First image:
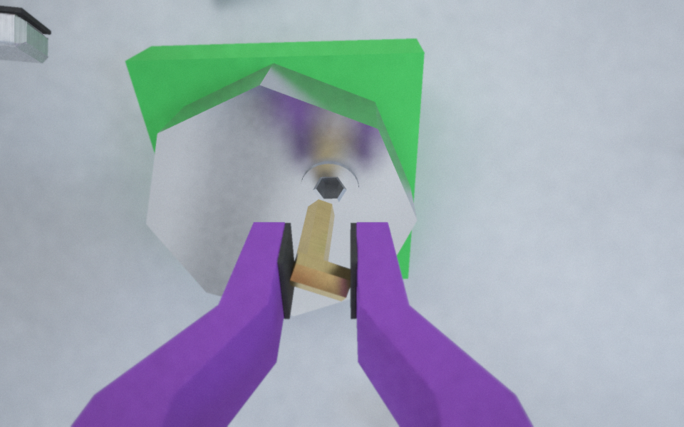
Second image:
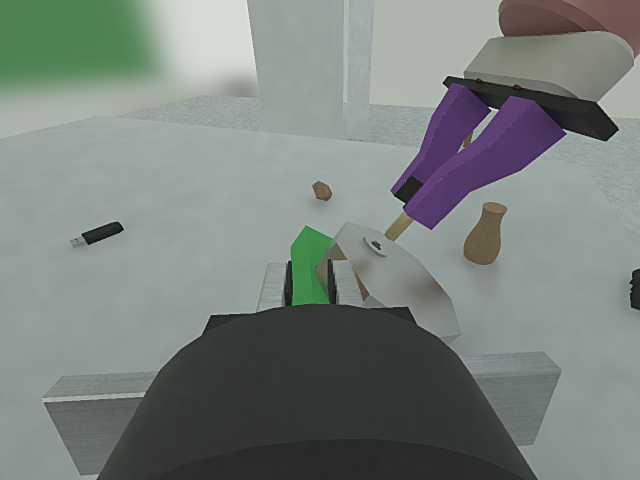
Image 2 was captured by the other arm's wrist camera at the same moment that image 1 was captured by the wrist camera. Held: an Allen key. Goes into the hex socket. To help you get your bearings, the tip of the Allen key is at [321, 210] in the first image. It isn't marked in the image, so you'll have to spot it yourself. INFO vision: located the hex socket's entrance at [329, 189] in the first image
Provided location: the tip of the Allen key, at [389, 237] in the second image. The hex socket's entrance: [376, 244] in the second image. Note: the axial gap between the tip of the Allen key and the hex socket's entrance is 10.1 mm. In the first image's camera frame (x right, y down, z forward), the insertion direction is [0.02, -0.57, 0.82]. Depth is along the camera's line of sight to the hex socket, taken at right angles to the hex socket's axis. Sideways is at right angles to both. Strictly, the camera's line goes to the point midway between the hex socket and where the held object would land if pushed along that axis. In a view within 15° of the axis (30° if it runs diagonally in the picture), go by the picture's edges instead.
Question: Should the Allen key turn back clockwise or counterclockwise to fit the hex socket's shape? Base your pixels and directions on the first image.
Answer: counterclockwise

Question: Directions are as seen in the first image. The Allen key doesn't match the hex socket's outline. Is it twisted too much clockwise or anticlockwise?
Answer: clockwise

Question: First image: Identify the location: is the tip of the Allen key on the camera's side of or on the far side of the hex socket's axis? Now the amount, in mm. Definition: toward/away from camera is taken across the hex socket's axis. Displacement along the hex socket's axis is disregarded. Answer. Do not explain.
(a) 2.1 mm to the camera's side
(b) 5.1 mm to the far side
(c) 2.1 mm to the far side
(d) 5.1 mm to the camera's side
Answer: c

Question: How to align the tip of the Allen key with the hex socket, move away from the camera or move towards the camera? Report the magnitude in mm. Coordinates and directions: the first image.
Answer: 2.1 mm towards

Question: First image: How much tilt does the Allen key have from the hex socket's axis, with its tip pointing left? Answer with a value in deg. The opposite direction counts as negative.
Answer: -2

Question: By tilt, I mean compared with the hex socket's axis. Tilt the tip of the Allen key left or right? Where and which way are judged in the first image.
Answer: Left

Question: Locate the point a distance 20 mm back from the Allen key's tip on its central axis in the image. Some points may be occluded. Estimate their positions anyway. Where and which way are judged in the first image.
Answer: [314, 248]

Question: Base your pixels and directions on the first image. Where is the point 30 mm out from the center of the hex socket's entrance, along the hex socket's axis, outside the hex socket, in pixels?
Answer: [324, 243]

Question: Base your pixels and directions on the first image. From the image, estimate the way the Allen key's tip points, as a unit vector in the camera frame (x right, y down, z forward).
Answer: [0.06, -0.57, 0.82]

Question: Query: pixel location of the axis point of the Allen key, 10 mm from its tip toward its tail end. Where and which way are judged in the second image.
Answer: [398, 226]

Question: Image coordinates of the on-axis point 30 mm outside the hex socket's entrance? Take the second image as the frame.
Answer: [405, 211]

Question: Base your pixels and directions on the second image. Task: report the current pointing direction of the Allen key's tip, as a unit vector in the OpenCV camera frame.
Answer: [-0.55, 0.71, 0.45]

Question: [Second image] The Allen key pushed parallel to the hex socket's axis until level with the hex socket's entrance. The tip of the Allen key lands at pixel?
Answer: [379, 247]

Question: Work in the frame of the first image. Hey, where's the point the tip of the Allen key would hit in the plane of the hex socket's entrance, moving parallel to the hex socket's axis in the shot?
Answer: [323, 194]

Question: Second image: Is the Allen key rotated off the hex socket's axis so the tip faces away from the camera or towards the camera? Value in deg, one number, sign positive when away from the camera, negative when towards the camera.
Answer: 2

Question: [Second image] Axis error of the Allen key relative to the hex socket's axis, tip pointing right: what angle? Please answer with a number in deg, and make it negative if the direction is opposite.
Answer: -1
